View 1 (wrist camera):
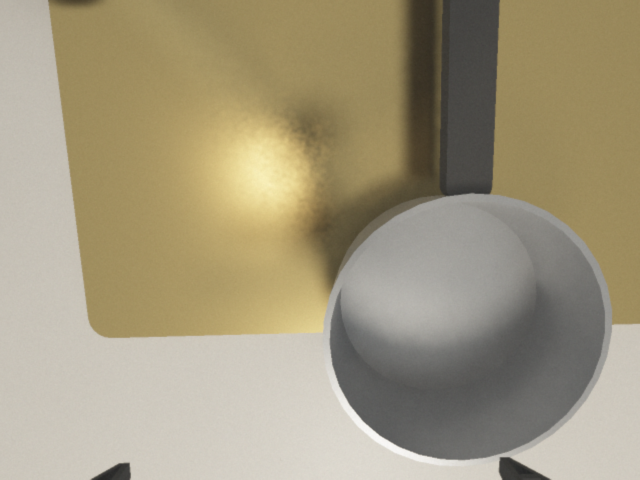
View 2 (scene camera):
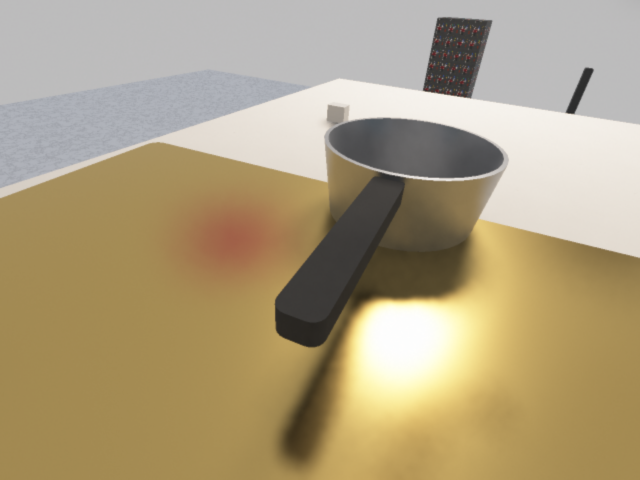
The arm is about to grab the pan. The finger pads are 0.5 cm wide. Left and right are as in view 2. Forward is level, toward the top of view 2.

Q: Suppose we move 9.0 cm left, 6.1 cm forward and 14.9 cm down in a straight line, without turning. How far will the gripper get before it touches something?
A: About 14.4 cm
